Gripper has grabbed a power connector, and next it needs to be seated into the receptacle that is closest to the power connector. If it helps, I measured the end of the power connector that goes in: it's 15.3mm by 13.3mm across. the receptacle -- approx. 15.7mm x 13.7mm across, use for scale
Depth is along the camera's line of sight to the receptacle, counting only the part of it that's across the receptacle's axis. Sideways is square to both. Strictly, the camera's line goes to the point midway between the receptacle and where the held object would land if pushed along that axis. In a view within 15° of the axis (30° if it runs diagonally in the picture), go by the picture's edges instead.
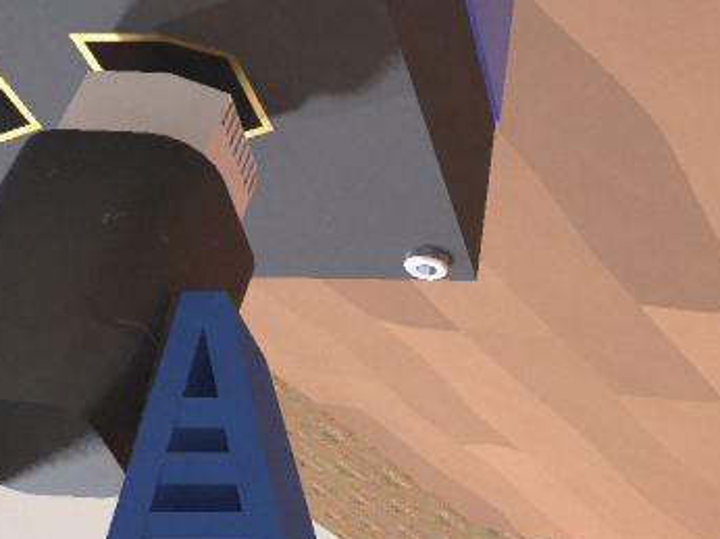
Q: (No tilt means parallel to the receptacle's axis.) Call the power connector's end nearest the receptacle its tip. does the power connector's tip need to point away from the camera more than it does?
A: no
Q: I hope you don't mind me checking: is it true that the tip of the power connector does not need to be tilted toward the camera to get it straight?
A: No
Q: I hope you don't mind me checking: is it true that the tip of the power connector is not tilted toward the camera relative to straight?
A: Yes
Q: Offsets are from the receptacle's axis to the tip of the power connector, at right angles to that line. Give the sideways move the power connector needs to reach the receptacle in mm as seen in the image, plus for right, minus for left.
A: -1 mm
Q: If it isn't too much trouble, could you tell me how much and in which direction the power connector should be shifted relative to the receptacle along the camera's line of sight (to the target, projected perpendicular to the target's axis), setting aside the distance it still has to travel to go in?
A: 1 mm away from the camera
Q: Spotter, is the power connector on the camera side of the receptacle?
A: Yes
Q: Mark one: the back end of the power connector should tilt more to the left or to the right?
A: right
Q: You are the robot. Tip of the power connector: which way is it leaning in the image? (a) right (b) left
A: a
